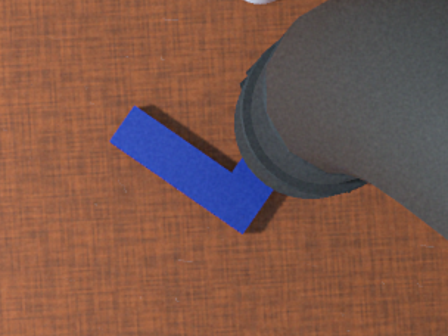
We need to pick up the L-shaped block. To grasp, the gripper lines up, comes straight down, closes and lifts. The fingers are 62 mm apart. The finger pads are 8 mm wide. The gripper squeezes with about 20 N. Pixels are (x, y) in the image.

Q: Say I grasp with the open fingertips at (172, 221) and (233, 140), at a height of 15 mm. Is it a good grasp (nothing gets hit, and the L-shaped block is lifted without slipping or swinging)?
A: No.
